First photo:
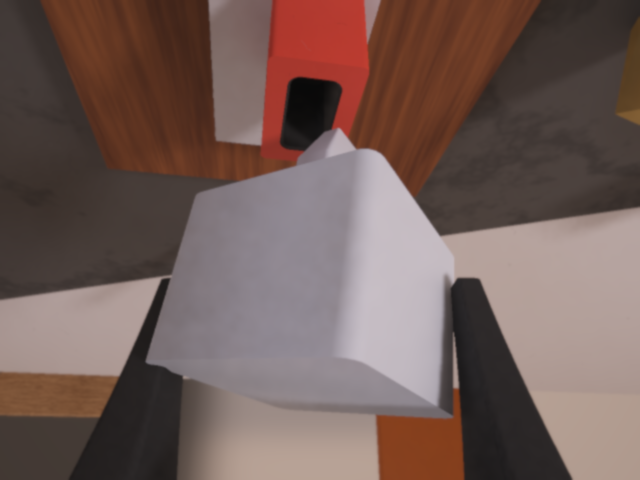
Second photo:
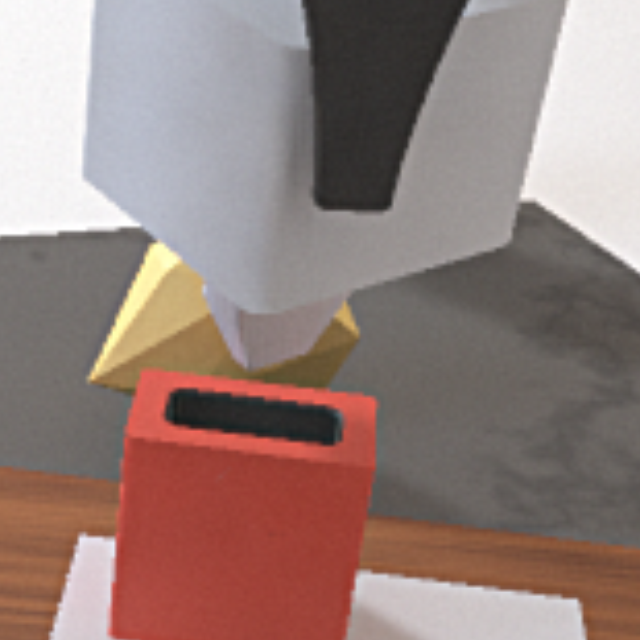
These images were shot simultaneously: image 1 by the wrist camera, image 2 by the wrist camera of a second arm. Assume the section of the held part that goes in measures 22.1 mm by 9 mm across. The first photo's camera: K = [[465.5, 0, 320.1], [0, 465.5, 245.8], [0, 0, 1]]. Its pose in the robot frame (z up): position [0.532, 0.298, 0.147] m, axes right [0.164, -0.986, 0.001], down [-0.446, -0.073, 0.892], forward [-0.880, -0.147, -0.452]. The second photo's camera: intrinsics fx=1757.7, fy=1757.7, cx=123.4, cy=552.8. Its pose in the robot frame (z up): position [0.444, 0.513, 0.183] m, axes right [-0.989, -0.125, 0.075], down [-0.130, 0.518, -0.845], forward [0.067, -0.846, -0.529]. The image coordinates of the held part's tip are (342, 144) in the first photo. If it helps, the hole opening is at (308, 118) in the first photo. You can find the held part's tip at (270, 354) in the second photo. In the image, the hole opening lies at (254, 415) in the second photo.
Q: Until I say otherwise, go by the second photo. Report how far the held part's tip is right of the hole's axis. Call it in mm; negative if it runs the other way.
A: 1

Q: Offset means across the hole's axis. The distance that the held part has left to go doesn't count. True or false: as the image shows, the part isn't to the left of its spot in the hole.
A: True

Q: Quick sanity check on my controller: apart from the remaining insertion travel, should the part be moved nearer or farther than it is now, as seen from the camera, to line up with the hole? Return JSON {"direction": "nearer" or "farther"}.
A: {"direction": "nearer"}

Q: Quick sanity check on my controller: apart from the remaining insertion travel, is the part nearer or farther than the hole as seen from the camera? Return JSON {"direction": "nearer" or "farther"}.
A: {"direction": "farther"}

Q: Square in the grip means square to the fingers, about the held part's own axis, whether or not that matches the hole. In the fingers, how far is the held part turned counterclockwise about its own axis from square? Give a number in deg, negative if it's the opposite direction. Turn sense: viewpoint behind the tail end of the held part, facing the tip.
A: 31

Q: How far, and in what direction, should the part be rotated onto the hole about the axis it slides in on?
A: 41 degrees clockwise

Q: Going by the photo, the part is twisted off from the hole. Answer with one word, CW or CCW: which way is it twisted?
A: CCW

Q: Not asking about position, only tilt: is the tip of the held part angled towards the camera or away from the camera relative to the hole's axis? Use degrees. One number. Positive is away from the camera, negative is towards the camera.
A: 8

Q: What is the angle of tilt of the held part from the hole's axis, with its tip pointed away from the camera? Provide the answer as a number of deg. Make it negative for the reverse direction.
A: 8
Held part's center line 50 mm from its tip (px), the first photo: (314, 342)
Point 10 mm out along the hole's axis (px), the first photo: (308, 150)
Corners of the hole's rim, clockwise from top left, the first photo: (291, 77), (341, 84), (323, 151), (281, 147)
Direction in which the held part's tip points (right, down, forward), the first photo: [0.13, -0.88, 0.45]
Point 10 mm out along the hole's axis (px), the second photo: (262, 353)
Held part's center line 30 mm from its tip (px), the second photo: (298, 168)
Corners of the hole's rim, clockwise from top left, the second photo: (174, 388), (340, 408), (338, 444), (166, 423)
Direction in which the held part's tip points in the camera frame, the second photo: [-0.08, 0.77, 0.64]
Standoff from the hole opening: 6 mm
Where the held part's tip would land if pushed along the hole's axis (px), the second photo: (265, 390)
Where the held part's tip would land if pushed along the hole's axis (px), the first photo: (341, 125)
